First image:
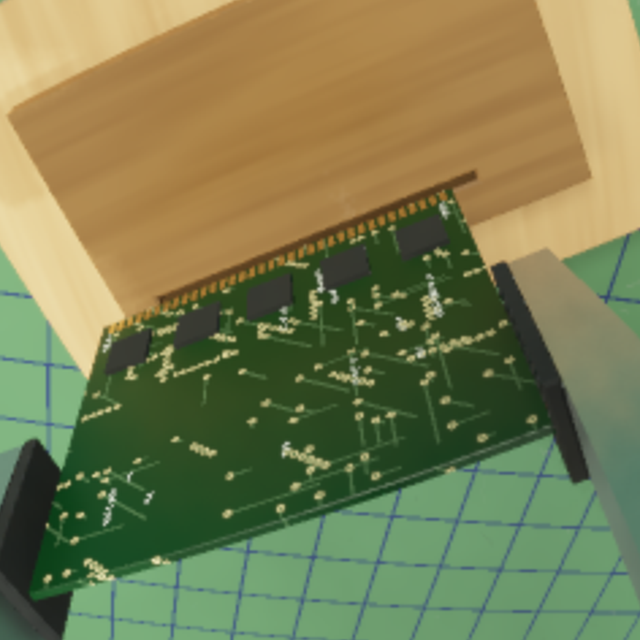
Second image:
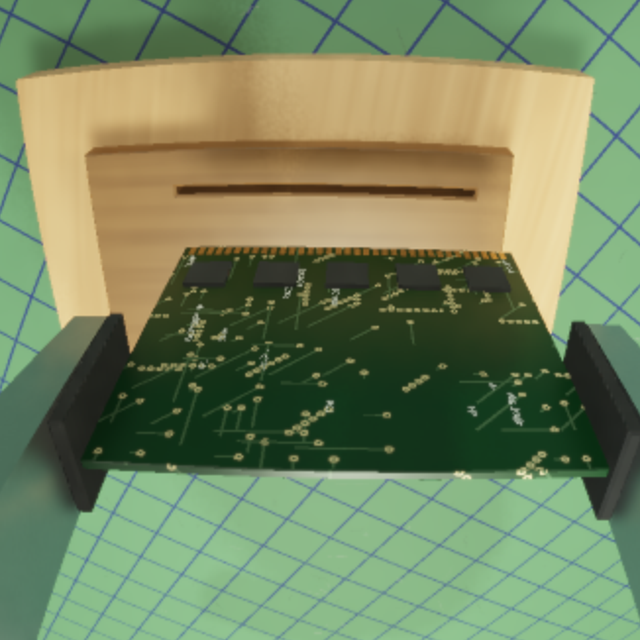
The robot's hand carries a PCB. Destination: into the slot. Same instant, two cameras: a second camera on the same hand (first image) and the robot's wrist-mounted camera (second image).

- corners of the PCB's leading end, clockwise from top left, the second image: [192, 246], [504, 251], [503, 258], [193, 253]
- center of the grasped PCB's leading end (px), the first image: [272, 263]
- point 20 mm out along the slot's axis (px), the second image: [320, 220]
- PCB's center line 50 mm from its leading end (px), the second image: [346, 385]
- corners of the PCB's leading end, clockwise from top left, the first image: [110, 324], [443, 190], [446, 197], [114, 330]
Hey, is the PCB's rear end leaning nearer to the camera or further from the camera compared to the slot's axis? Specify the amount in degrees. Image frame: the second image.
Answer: 0°
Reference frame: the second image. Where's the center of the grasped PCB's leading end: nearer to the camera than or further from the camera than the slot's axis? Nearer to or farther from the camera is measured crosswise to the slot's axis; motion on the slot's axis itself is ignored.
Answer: further
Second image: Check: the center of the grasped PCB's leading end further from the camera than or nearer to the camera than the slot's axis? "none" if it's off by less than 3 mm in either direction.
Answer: further
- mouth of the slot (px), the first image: [313, 241]
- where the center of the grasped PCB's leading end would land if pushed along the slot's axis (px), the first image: [272, 221]
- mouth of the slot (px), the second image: [324, 189]
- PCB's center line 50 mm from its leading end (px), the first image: [272, 429]
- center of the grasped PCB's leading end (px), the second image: [348, 250]
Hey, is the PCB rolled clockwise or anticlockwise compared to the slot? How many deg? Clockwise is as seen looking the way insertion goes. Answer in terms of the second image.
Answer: 0°
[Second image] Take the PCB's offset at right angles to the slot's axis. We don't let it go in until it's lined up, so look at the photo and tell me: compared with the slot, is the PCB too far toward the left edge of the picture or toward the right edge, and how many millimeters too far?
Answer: Toward the right edge, 6.5 mm
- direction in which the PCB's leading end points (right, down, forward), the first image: [0.00, -0.48, 0.88]
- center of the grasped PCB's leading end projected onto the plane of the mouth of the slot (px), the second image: [349, 219]
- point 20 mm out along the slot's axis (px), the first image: [318, 288]
